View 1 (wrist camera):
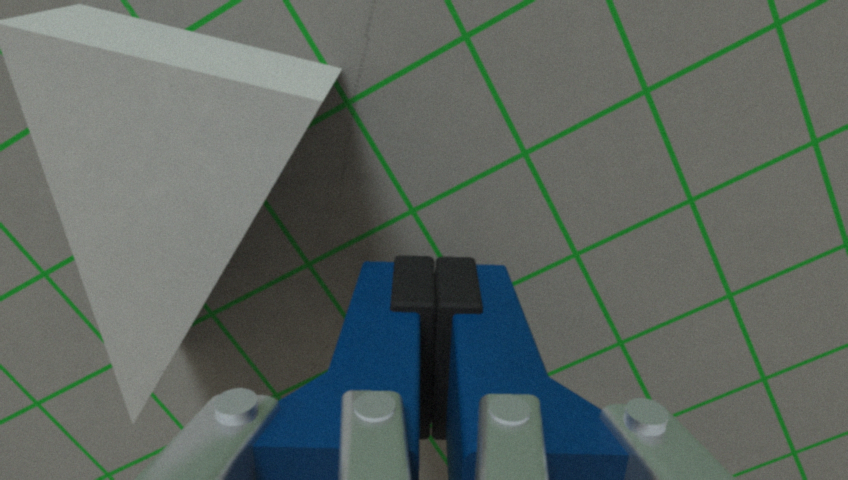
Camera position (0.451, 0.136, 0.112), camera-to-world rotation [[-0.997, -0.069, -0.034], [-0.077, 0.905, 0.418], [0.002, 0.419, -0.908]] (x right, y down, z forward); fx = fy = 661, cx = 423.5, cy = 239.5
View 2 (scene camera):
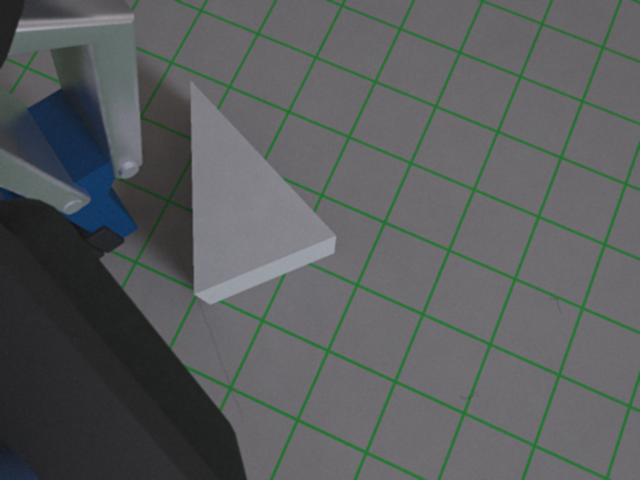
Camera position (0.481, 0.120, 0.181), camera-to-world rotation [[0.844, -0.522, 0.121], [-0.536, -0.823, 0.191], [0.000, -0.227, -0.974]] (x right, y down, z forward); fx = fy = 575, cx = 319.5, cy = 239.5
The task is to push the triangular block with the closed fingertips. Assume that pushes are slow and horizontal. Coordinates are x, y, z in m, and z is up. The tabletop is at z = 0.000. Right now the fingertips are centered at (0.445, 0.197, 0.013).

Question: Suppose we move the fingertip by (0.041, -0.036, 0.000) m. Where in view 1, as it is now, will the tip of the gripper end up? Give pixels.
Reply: (181, 98)

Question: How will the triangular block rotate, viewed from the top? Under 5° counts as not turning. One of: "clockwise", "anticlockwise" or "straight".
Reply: anticlockwise

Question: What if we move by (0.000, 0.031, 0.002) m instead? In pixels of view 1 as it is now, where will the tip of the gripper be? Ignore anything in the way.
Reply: (419, 464)

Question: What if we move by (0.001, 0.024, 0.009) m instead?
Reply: (418, 463)
